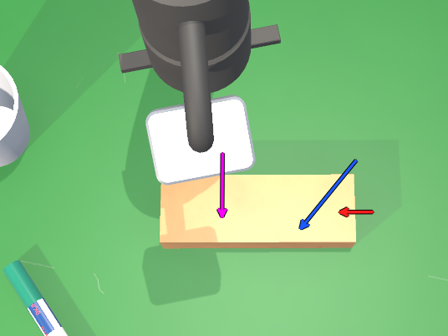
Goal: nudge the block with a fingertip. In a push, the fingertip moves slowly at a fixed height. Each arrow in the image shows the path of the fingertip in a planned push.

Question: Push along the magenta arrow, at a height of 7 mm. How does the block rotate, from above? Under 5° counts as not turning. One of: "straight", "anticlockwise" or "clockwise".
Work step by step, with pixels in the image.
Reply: The push goes from [222, 153] to [222, 216].
In the image, it goes mostly down.
The center of mass is at [257, 211].
The push's line passes left of the center of mass.
Pushing down, left of the center of mass, turns it counterclockwise.
Answer: anticlockwise
